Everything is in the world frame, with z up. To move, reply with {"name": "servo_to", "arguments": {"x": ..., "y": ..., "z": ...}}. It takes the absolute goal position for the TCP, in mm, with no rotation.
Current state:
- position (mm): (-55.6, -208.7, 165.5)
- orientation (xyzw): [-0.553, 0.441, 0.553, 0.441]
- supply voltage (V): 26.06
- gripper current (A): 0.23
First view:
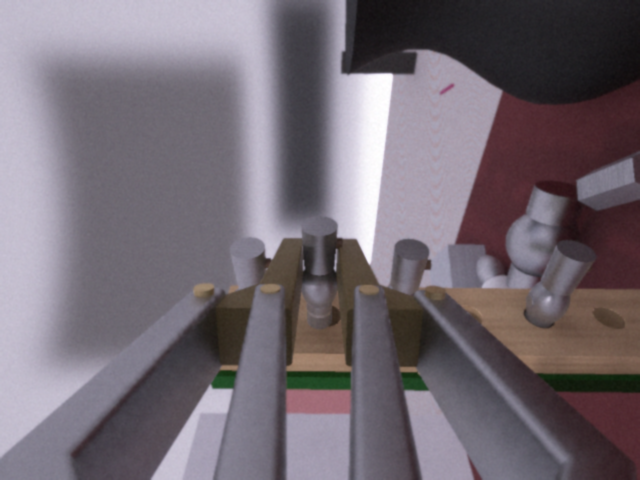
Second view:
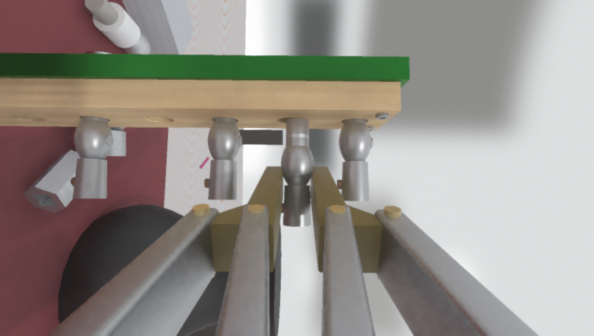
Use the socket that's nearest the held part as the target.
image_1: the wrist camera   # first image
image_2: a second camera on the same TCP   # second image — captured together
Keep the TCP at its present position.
{"name": "servo_to", "arguments": {"x": -55.6, "y": -208.7, "z": 165.5}}
